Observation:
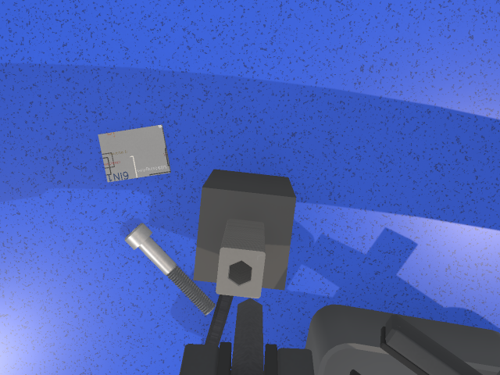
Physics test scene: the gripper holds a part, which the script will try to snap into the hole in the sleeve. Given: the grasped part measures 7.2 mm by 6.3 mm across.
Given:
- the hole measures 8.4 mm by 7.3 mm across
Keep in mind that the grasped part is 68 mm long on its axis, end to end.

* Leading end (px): (249, 311)
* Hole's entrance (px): (240, 273)
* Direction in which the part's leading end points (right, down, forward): [0.02, -0.17, 0.99]
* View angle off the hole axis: 19°
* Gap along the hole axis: 36 mm
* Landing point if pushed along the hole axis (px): (251, 265)
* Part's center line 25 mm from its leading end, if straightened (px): (247, 360)
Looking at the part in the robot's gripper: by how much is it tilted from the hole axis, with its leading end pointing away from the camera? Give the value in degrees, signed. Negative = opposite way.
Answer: 0
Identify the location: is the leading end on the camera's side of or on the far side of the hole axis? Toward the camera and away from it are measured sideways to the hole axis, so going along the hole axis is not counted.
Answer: Camera's side
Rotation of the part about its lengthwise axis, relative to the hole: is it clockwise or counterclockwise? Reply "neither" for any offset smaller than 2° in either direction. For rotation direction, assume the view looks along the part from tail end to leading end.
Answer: Counterclockwise
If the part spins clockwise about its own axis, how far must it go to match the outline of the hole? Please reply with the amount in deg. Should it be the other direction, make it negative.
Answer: 4
